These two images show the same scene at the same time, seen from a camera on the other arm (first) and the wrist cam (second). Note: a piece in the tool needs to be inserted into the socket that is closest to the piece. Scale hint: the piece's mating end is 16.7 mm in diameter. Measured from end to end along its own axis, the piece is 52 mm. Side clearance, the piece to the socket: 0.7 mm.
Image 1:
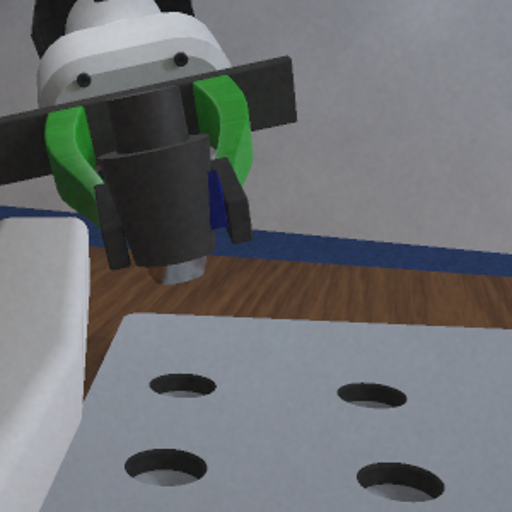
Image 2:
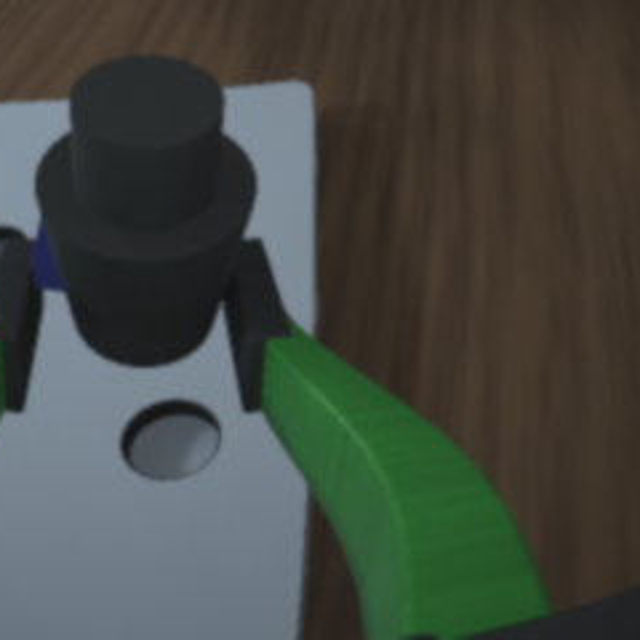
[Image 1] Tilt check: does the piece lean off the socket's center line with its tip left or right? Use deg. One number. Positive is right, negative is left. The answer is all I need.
+12

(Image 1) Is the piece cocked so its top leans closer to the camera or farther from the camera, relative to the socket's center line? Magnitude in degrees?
1 degree farther
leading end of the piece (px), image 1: (179, 277)
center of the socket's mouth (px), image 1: (182, 385)
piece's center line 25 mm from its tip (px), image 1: (162, 190)
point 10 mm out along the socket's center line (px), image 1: (183, 352)
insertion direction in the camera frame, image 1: [-0.01, 0.96, 0.27]
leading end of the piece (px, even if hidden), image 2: (143, 334)
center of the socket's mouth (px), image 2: (170, 438)
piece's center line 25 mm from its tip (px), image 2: (145, 237)
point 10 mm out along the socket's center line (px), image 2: (160, 413)
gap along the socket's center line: 33 mm
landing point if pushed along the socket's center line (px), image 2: (179, 430)
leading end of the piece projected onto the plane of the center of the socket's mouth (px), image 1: (177, 387)

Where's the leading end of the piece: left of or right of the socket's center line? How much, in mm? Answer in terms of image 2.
2 mm right

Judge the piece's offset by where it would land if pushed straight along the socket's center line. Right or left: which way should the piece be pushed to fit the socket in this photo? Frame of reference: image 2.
It should be pushed to the left.
